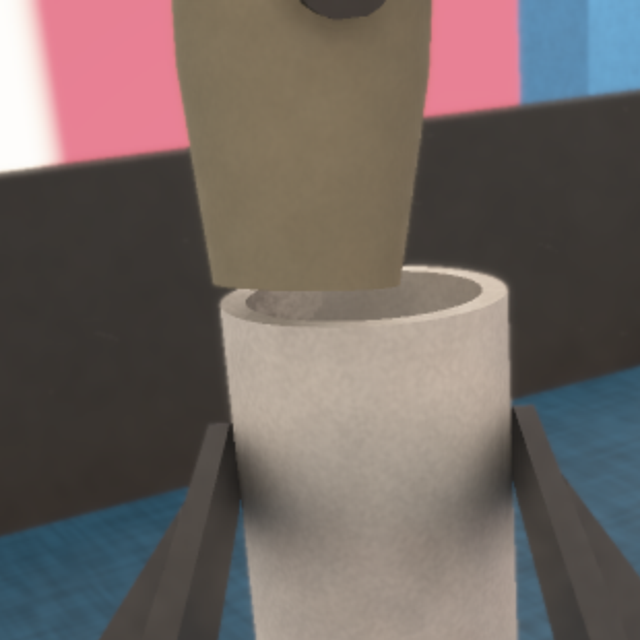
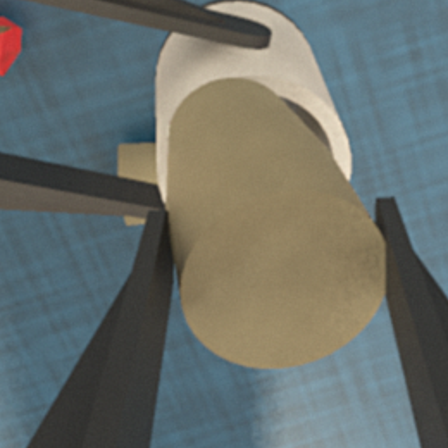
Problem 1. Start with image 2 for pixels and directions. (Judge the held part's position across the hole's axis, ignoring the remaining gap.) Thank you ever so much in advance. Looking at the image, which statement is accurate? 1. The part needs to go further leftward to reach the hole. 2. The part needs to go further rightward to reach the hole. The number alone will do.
2
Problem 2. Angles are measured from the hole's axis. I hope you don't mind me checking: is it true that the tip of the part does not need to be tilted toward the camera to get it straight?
Yes
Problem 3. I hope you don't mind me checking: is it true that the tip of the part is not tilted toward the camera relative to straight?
No
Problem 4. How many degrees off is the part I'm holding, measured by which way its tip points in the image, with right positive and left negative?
-5°
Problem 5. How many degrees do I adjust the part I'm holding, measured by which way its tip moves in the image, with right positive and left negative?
5°
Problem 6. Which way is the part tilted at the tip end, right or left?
Left
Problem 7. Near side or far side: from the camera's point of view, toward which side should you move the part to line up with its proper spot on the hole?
Far side
